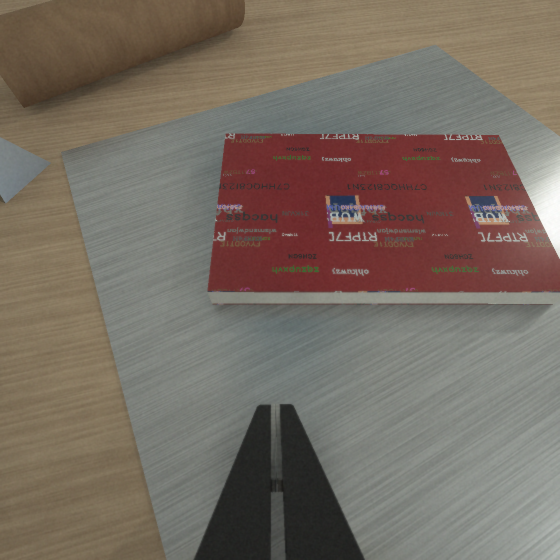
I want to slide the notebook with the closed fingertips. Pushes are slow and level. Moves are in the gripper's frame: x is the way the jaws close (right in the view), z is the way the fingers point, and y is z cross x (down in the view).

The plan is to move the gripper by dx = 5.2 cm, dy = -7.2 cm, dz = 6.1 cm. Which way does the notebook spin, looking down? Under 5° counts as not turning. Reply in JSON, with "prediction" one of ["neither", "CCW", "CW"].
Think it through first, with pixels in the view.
The push goes from (275, 408) to (378, 200).
In the view, it goes mostly up.
The center of mass is at (371, 210).
The push's line passes through the center of mass.
Pushing up, through the center of mass, slides it with almost no turn.
Answer: {"prediction": "neither"}
